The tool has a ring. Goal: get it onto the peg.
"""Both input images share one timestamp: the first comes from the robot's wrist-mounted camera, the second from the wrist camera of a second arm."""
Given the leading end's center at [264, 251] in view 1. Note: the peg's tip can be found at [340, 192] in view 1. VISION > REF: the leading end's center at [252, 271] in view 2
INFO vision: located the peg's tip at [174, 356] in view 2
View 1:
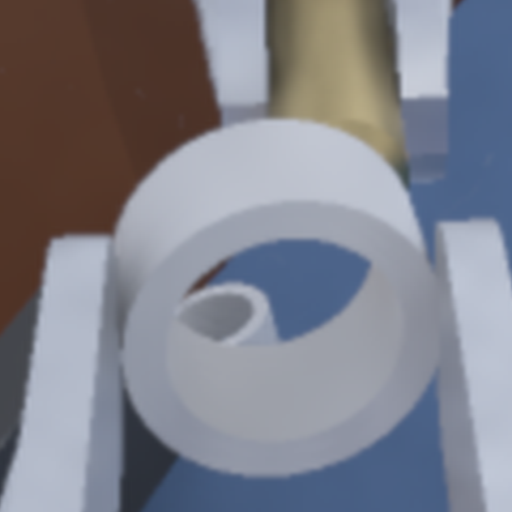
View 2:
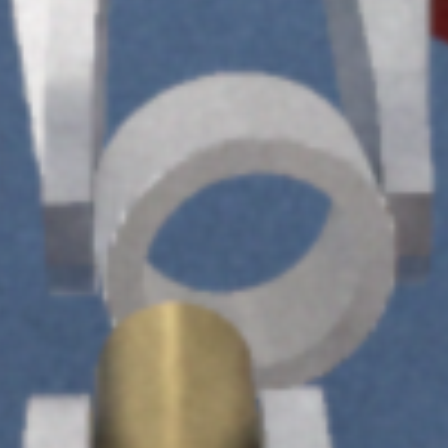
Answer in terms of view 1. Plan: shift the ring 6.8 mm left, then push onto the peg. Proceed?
No. That move goes the wrong way. Swing the ring's tail end 7° left, pivoting on its leading end. Shift the ring 6.8 mm right. Then slide it straight on.
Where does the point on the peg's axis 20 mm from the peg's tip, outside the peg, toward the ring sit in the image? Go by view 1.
[352, 334]
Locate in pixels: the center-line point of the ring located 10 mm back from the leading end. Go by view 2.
[233, 212]
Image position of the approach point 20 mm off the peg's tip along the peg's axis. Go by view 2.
[171, 229]
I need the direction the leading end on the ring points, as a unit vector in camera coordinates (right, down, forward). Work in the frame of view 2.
[0.16, 0.30, -0.94]
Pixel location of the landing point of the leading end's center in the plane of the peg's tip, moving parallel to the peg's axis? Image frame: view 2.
[258, 339]
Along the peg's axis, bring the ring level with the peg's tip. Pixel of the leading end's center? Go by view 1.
[263, 182]
